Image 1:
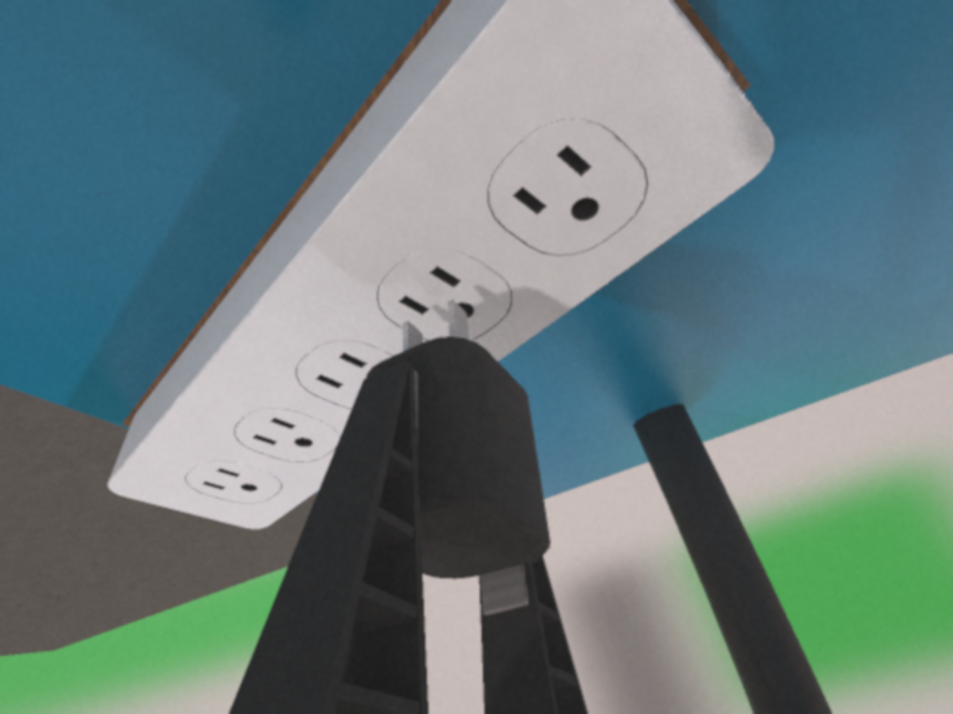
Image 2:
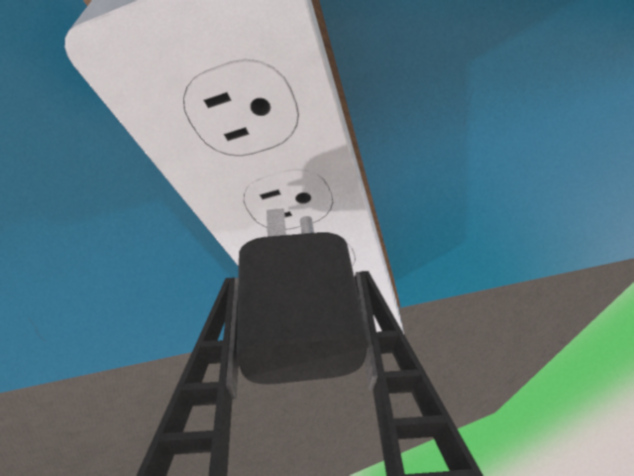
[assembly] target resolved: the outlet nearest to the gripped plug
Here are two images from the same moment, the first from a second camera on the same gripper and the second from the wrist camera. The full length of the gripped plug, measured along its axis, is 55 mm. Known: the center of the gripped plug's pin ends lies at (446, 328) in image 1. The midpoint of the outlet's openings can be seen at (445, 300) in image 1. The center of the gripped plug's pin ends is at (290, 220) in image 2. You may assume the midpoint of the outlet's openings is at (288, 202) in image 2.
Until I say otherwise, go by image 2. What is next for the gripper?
Twist the gripped plug 17 degrees anticlockwise, as seen from its rear end. Then guide it straight in.
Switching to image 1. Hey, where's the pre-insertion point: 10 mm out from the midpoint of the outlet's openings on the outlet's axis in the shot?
(445, 329)
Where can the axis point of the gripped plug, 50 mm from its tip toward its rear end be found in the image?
(456, 524)
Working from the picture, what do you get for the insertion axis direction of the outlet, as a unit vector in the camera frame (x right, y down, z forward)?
[-0.04, -0.77, 0.64]
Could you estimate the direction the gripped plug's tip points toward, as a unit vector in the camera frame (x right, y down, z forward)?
[-0.06, -0.78, 0.62]
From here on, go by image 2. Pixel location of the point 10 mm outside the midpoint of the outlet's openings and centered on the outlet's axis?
(289, 221)
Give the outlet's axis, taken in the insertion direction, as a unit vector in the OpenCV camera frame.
[-0.07, -0.77, 0.63]
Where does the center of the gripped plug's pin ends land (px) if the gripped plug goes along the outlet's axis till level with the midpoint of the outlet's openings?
(289, 202)
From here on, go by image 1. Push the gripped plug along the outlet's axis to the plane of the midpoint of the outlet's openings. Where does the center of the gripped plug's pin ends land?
(445, 301)
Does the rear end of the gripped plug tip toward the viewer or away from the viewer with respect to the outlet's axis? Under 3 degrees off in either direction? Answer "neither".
neither
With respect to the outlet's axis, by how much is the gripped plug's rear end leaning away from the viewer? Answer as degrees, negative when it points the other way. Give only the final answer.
1
